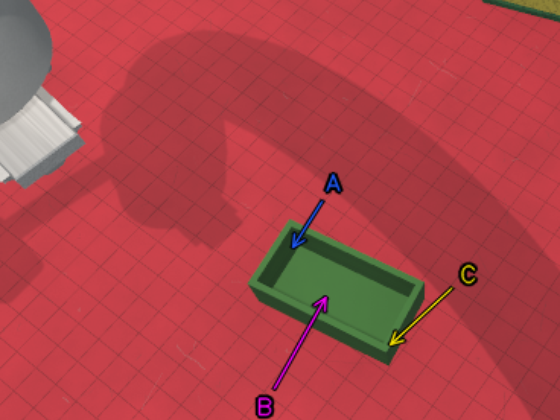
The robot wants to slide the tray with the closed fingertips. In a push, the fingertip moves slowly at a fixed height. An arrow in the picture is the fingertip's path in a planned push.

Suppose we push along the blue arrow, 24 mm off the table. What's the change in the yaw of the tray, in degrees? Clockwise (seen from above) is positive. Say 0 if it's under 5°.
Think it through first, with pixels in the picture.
The push goes from (322, 201) to (293, 247).
In the picture, it goes mostly down.
The center of mass is at (339, 294). Projected to the push's height, it's at (337, 287).
The push's line passes left of the center of mass.
Pushing down, left of the center of mass, turns it counterclockwise.
Answer: -18
